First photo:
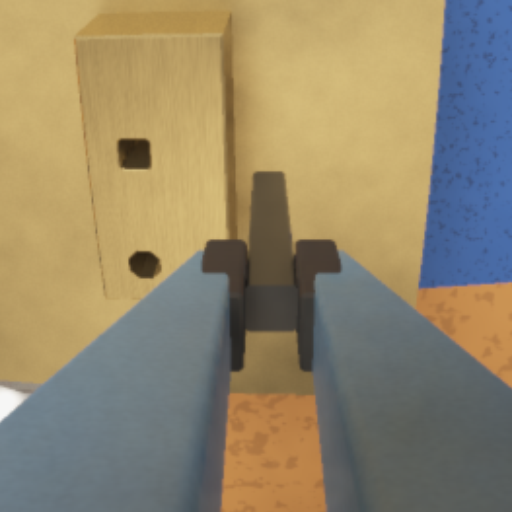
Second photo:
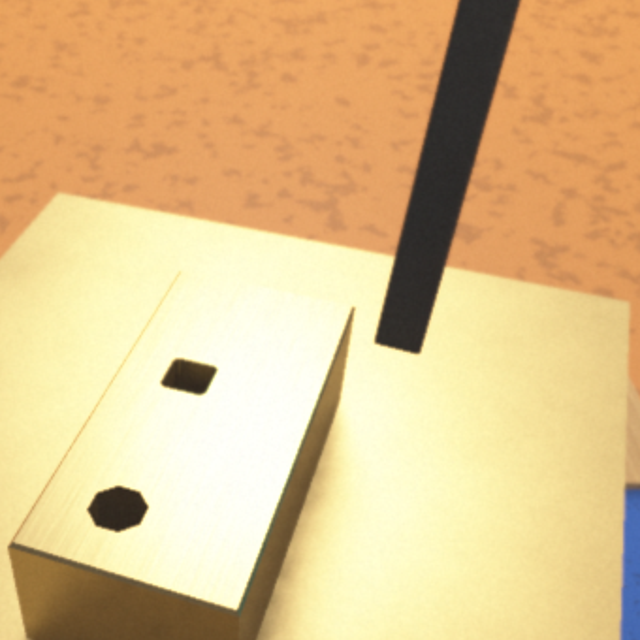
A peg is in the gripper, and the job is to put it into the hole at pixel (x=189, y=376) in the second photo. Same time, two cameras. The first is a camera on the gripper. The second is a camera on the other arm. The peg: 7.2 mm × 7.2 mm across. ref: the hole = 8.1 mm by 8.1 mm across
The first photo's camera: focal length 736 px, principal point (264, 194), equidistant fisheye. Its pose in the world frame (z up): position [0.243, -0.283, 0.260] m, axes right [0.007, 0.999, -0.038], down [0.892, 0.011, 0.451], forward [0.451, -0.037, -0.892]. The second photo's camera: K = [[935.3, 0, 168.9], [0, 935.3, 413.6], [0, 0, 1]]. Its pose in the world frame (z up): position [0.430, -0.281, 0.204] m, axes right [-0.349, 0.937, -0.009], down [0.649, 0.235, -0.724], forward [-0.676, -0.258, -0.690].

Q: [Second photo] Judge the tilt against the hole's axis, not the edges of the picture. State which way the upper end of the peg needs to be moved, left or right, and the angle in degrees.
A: Left, 4 degrees
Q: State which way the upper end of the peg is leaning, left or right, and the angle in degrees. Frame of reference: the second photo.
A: Right, 4 degrees
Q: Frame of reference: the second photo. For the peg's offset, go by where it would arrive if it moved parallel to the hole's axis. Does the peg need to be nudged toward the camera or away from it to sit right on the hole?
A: Away from it
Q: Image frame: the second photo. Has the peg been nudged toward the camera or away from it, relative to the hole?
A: Toward it
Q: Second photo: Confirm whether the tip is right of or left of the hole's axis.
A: right
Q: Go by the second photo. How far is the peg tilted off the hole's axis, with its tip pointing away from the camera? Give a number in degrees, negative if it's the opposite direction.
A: -11
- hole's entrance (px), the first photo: (134, 154)
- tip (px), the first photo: (268, 187)
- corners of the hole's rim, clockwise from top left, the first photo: (116, 139), (149, 139), (151, 169), (119, 169)
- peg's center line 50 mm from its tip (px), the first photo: (270, 270)
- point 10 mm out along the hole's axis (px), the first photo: (125, 171)
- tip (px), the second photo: (399, 339)
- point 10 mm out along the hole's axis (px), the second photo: (189, 331)
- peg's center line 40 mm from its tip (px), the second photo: (472, 67)
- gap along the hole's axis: 17.5 mm
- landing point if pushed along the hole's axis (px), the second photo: (382, 422)
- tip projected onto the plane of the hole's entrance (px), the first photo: (271, 155)
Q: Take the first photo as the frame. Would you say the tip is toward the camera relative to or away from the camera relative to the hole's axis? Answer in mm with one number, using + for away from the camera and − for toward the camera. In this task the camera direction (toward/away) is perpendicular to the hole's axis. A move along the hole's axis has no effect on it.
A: -9.9
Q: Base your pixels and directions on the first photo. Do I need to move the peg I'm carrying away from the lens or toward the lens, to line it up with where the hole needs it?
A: I need to move it away from the lens.
